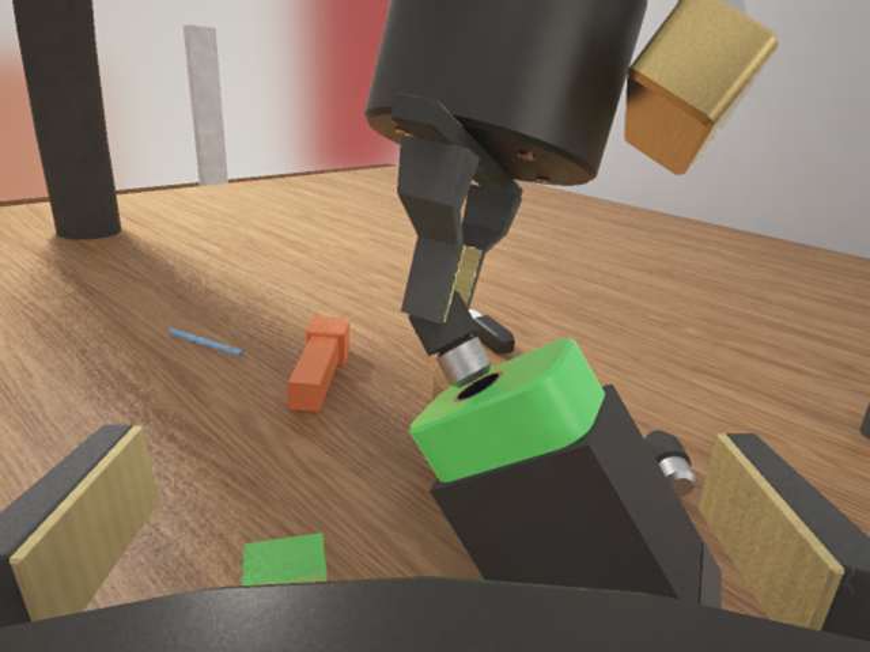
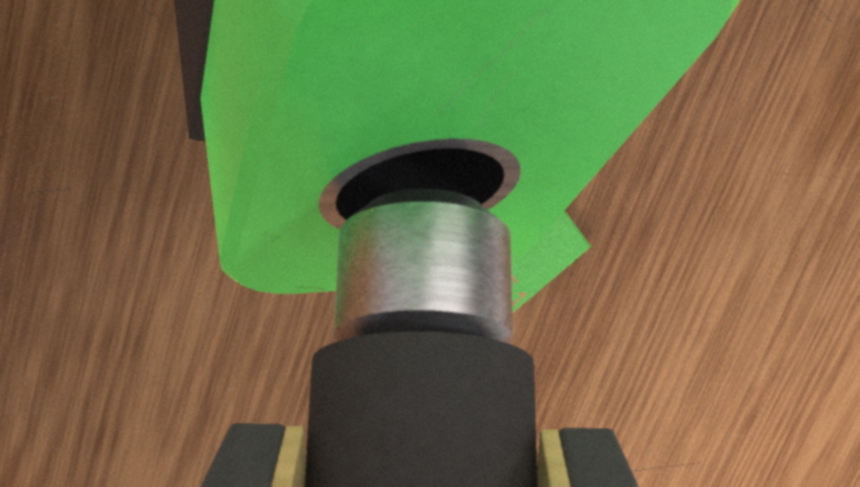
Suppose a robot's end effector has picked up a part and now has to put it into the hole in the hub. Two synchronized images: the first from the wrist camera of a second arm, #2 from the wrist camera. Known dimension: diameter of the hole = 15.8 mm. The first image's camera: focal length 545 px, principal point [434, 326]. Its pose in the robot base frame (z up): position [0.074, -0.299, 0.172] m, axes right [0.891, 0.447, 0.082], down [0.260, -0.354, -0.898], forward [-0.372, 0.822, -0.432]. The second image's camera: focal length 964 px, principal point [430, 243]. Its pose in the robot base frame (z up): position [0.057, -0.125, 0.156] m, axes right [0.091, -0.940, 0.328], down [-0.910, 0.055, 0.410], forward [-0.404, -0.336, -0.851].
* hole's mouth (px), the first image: [477, 386]
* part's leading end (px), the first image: [474, 380]
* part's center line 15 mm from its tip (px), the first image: [452, 339]
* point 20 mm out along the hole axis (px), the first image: [446, 333]
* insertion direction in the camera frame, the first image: [0.51, 0.85, 0.09]
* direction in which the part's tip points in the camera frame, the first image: [0.47, 0.87, -0.11]
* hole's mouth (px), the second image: [420, 191]
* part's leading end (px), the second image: [425, 214]
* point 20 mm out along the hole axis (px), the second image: [465, 402]
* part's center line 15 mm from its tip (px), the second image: [422, 375]
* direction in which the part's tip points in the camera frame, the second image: [0.01, -0.93, 0.38]
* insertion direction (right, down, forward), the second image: [-0.19, -0.90, 0.39]
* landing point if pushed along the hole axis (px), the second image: [420, 191]
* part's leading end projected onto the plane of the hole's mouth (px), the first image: [477, 386]
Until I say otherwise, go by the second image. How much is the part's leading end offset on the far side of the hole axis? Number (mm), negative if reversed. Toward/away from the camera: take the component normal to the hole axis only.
0.0
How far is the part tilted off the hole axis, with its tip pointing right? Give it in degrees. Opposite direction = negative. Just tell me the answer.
12
